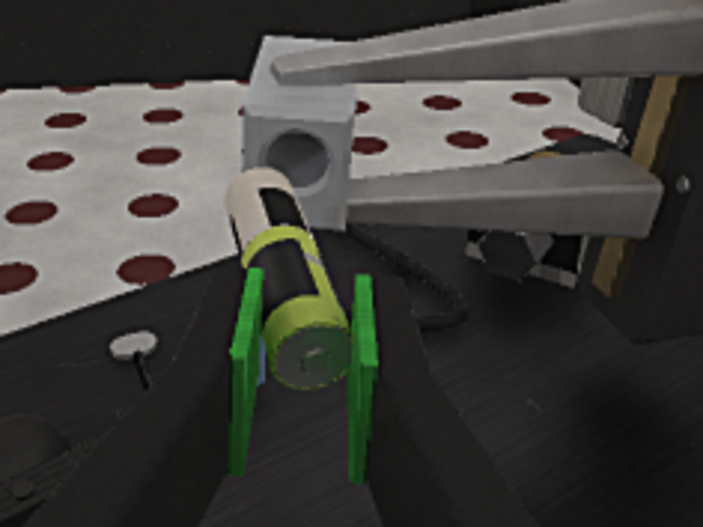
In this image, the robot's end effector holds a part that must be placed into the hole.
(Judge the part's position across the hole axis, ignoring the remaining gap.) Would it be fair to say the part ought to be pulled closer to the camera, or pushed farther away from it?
pushed
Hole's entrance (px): (296, 163)
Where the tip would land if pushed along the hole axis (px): (272, 135)
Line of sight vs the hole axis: 28°
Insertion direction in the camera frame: [0.05, -0.50, 0.87]
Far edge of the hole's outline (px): (290, 190)
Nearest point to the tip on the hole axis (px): (285, 227)
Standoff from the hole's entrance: 29 mm
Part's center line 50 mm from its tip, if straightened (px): (222, 355)
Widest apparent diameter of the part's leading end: 69 px
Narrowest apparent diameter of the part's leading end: 57 px
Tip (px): (258, 196)

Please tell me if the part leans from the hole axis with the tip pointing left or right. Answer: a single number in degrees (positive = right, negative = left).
-17
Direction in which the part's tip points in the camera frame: [-0.24, -0.51, 0.82]
